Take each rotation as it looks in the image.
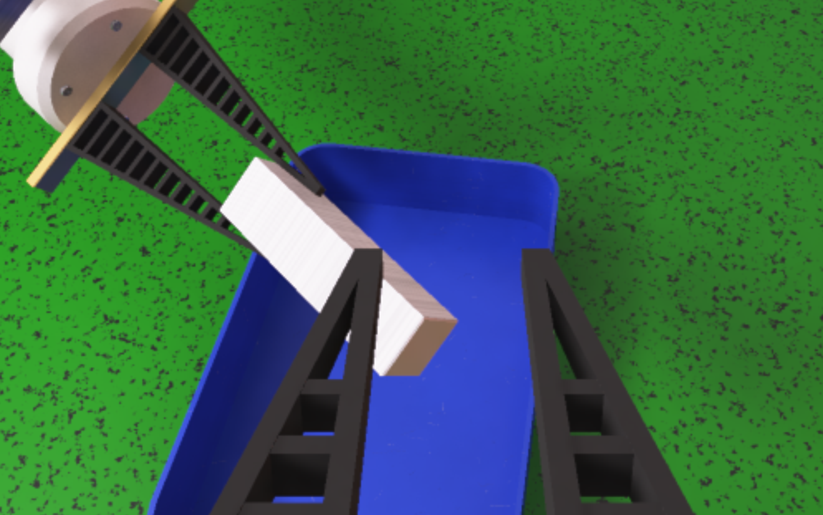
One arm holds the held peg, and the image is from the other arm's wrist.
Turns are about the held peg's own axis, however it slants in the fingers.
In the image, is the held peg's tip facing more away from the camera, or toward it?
Toward
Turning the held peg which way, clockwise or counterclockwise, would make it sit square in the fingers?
Clockwise
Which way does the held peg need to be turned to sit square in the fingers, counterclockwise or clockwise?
Clockwise
